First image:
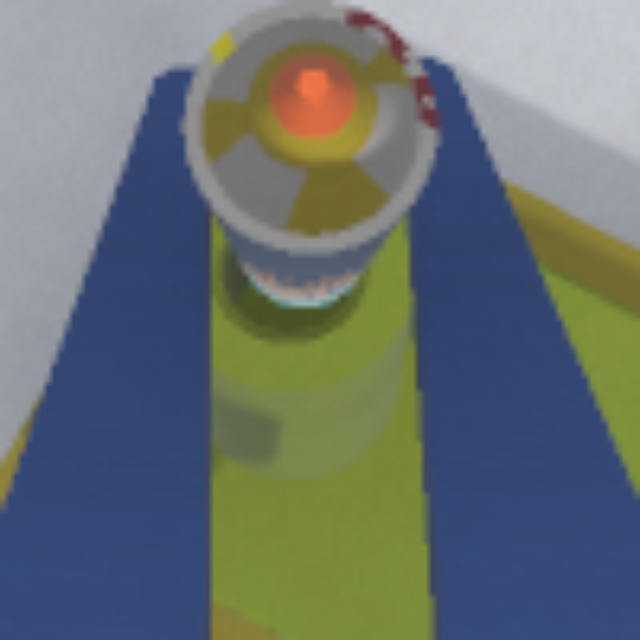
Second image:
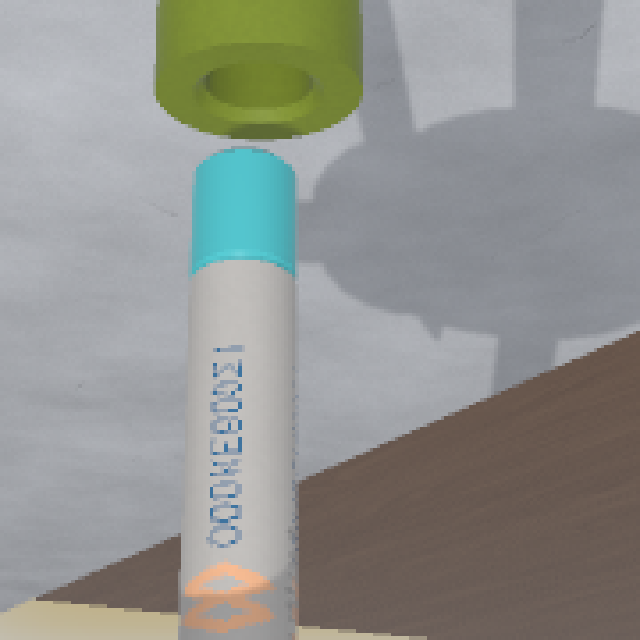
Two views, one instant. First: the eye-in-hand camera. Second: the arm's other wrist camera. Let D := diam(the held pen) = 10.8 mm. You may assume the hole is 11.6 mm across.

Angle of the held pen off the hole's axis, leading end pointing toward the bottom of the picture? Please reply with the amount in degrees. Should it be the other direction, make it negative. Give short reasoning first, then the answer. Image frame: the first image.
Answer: Leading end at (303, 241)
50 mm back along its center line: (305, 210)
If it were straight, that would be at (299, 95)
The difference has a component of 112.4 px toward the bottom of the picture
At about 14.99 px/mm, that's 112.4 / 14.99 = 7.5 mm
Its rear end leans asin(7.5 / 50) = 9° that way, so its leading end points toward the top of the picture
=> -9
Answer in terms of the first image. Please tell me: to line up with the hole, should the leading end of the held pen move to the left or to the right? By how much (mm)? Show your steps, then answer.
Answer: Leading end at (303, 241), hole at (288, 262)
Gap along the axis ≈ 9.0 mm
Pushed straight in, it lands at (304, 261)
Its miss has a component of 16.1 px to the right
Scale that way ≈ 11.83 px/mm
Offset = 16.1 / 11.83 = 1.4 mm
=> Left, 1.4 mm
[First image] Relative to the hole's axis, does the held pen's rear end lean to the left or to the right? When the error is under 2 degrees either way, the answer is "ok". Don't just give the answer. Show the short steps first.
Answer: Leading end at (303, 241)
50 mm back along its center line: (305, 210)
If it were straight, that would be at (299, 95)
The difference has a component of 6.3 px to the right
At about 15.35 px/mm, that's 6.3 / 15.35 = 0.4 mm
Its rear end leans asin(0.4 / 50) = 0° that way
=> ok
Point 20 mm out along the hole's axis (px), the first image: (285, 215)
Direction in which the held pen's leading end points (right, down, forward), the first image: [-0.01, 0.03, 1.00]
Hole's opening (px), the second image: (258, 93)
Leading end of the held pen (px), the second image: (244, 171)
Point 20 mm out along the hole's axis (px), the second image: (256, 269)
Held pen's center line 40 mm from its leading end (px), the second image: (239, 528)
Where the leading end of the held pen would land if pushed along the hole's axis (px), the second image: (245, 93)
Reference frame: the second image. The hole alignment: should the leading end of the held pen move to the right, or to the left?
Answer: Right
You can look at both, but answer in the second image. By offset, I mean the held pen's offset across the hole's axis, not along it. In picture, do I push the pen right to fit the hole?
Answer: Yes
